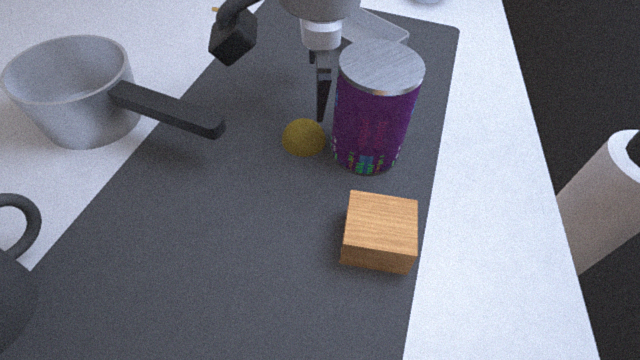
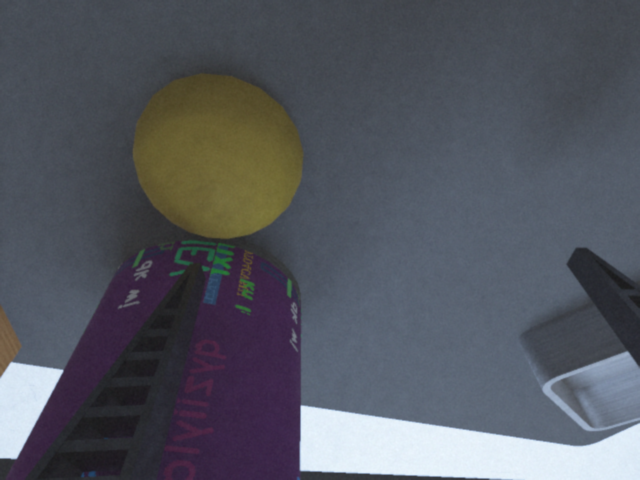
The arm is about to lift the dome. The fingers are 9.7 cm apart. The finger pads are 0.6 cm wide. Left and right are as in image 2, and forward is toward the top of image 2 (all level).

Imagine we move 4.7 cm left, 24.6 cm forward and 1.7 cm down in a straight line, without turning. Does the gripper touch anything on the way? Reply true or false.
true
